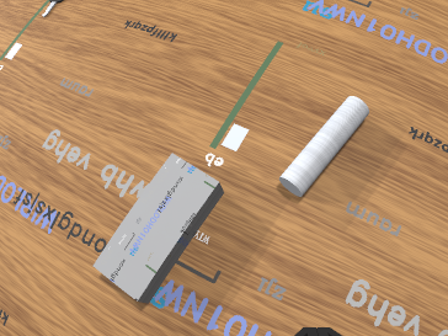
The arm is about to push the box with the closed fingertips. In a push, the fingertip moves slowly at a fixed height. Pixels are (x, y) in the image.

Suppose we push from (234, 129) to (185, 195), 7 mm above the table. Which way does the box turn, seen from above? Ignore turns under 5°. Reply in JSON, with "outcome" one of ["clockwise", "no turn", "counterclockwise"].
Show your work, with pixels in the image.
In the image, it goes mostly down.
The center of mass is at (158, 228).
The push's line passes through the center of mass.
Pushing down, through the center of mass, slides it with almost no turn.
Answer: {"outcome": "no turn"}
